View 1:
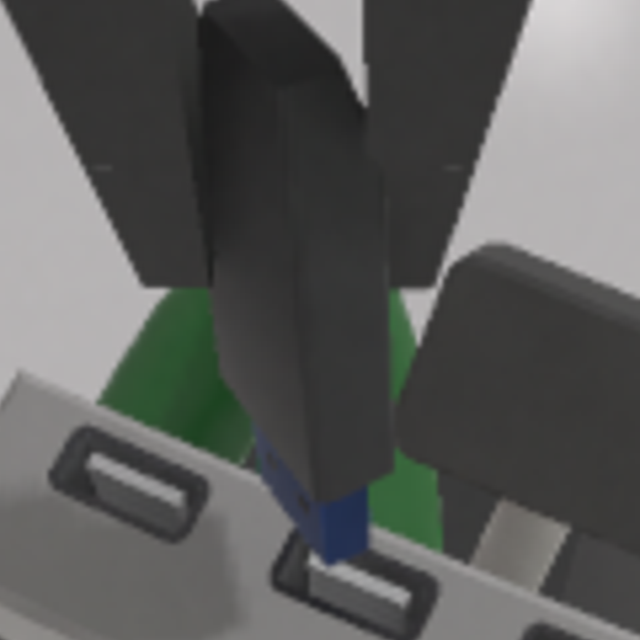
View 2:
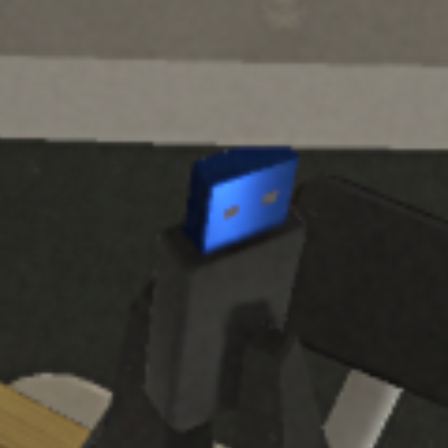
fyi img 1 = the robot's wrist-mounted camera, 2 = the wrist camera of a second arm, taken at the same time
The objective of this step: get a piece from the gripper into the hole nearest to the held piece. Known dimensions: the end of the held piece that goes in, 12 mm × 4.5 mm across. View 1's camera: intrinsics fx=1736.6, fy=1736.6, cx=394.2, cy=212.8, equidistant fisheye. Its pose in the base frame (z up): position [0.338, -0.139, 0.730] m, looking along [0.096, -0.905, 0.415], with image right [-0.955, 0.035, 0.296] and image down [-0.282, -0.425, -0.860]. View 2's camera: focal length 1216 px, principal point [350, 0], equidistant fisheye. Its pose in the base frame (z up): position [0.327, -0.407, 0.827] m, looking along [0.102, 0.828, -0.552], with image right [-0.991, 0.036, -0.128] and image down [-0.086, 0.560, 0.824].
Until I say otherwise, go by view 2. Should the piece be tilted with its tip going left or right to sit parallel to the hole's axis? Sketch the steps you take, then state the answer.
Tip at [246, 157]
50 mm back along its center line: [205, 402]
If it were straight, that would be at [259, 334]
The difference has a component of 56.1 px left
At about 6.85 px/mm, that's 56.1 / 6.85 = 8.2 mm
Its rear end leans asin(8.2 / 50) = 9° that way, so its tip points right
So: Left
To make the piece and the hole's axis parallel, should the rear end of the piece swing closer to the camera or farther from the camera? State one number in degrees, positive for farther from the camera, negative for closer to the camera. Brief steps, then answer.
Tip at [246, 157]
50 mm back along its center line: [205, 402]
If it were straight, that would be at [259, 334]
The difference has a component of 70.6 px closer to the camera
At about 6.27 px/mm, that's 70.6 / 6.27 = 11.3 mm
Its rear end leans asin(11.3 / 50) = 13° that way, so its tip points farther from the camera
So: +13
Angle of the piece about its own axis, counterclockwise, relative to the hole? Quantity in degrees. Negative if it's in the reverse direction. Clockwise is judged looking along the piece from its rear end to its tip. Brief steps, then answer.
Across its tip, its midline runs from [201, 173] to [290, 142]
Matched to the hole, that would run from [194, 151] to [298, 164]
So it's rolled about 34° clockwise
So: -34
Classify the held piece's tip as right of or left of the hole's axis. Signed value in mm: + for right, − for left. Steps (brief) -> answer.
Tip at [246, 157], hole at [285, 103]
Gap along the axis ≈ 8.5 mm
Pushed straight in, it lands at [243, 116]
Its miss has a component of 42.3 px left
Scale that way ≈ 9.22 px/mm
Offset = 42.3 / 9.22 = 4.6 mm
So: -4.6
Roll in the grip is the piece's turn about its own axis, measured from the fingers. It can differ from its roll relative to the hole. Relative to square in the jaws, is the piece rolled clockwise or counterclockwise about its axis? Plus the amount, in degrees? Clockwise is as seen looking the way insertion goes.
31° counterclockwise
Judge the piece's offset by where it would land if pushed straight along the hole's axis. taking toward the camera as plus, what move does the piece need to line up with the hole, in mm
-1.4 mm
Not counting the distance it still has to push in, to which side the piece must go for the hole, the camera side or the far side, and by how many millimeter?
To the far side, 1.4 mm.
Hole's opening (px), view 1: [354, 583]
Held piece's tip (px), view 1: [315, 512]
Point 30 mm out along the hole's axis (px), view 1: [349, 449]
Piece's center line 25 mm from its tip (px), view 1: [295, 309]
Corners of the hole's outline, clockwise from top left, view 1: [302, 531], [431, 586], [407, 637], [277, 580]
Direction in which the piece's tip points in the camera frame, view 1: [0.03, 0.74, 0.67]
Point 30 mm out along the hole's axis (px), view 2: [288, 234]
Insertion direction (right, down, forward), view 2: [0.03, -0.63, -0.77]
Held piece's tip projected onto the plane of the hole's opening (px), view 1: [318, 547]
